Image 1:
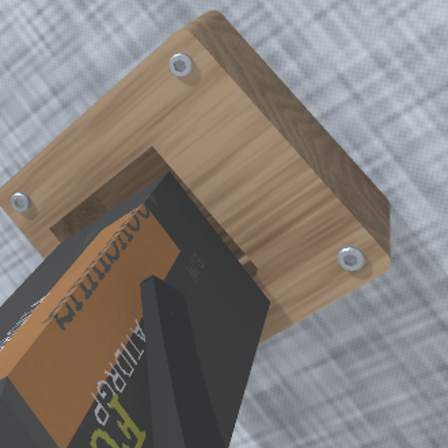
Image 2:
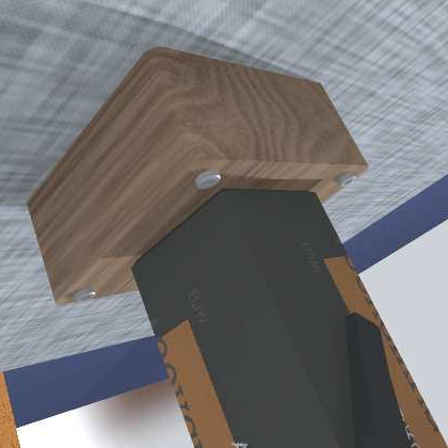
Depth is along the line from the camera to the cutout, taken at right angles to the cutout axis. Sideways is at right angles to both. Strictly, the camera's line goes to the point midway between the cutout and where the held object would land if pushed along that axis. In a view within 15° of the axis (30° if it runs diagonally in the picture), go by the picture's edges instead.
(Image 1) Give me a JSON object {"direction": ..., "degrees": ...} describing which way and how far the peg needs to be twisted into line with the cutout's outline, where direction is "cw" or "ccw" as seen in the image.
{"direction": "ccw", "degrees": 3}

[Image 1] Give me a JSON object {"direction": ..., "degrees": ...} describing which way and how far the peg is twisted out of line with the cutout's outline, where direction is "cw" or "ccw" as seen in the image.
{"direction": "cw", "degrees": 3}

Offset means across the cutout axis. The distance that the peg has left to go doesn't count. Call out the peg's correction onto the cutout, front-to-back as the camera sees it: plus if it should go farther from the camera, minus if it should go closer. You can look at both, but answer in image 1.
-1.4 mm

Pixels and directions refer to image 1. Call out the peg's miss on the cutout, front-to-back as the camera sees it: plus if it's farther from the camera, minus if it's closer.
+1.4 mm

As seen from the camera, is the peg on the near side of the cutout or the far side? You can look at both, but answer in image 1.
far

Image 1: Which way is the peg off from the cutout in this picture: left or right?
right

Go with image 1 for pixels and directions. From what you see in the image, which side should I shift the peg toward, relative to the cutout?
The left

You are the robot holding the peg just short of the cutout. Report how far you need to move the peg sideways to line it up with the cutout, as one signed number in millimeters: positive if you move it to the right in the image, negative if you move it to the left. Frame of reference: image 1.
-4.1 mm
